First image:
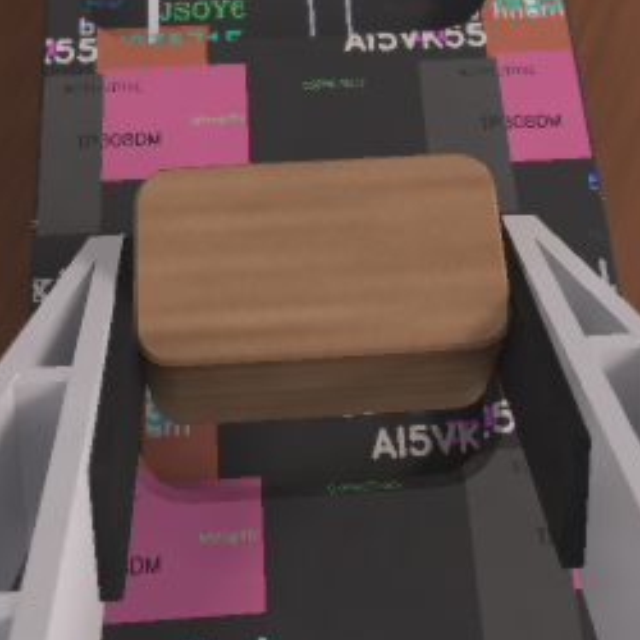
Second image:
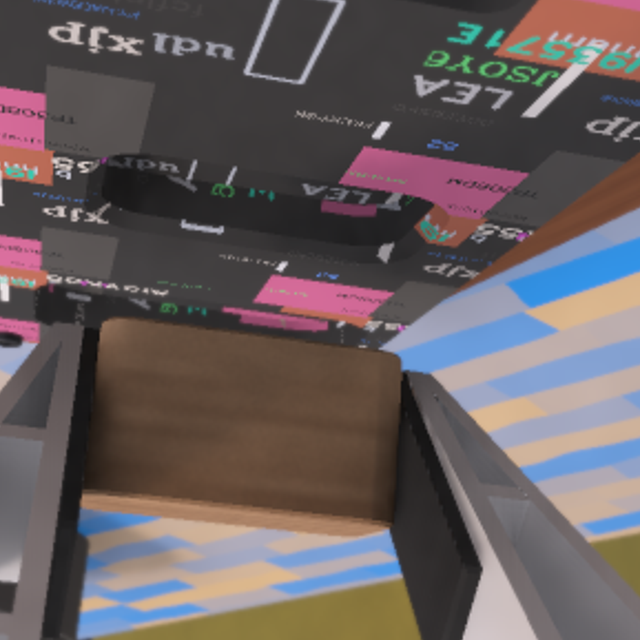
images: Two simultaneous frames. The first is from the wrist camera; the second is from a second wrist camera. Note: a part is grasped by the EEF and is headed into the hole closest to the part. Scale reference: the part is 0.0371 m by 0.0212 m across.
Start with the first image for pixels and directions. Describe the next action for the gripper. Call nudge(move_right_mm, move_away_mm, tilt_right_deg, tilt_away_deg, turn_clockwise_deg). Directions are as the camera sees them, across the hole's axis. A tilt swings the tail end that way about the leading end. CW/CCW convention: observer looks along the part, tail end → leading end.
nudge(-0.6, 1.2, 0, 0, 0)
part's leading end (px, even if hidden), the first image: [317, 324]
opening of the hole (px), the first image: [310, 368]
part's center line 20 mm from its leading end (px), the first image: [320, 255]
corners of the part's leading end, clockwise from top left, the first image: [155, 249], [465, 233], [487, 403], [155, 424]
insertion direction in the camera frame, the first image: [-0.05, 0.53, 0.85]
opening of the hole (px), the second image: [262, 214]
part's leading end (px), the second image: [245, 351]
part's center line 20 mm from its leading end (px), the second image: [229, 512]
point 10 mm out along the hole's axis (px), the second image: [254, 286]
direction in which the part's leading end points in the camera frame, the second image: [0.09, -0.93, 0.35]
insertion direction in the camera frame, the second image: [0.09, -0.93, 0.35]
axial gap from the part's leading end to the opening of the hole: 19.0 mm
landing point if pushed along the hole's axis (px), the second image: [260, 210]
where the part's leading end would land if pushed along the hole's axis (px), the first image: [314, 378]
